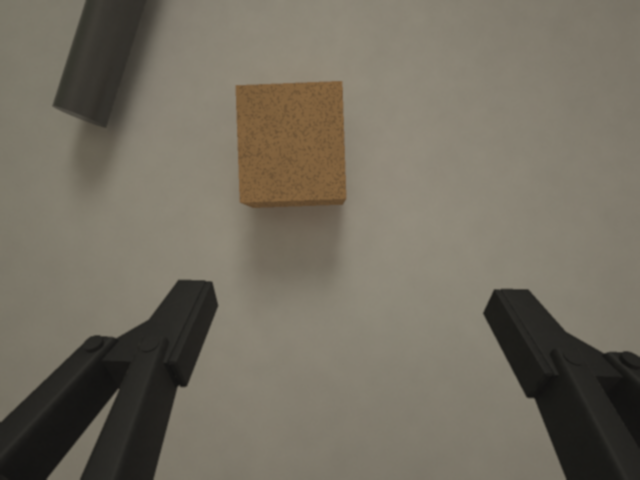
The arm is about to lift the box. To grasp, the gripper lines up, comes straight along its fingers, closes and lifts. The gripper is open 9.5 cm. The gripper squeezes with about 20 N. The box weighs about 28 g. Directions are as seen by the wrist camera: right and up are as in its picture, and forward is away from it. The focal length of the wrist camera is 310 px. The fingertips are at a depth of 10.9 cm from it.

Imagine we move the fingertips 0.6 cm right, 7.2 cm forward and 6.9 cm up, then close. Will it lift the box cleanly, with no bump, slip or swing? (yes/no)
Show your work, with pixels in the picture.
Open fingertips: (268, 153) and (431, 157)
Their height above the table: 1.7 cm
Way in: a finger hits the box at (241, 177).
Answer: no

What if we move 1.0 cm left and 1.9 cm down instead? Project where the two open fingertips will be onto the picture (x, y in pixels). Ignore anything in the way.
(187, 346) and (458, 354)

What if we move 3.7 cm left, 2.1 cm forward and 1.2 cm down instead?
(144, 313) and (372, 320)

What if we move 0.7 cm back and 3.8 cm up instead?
(208, 180) and (499, 187)

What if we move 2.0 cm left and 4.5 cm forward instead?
(207, 277) and (397, 282)

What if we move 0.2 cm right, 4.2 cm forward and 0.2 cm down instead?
(249, 281) and (445, 287)

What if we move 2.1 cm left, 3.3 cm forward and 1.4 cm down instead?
(194, 311) and (402, 317)

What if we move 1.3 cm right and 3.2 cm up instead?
(254, 201) and (525, 207)
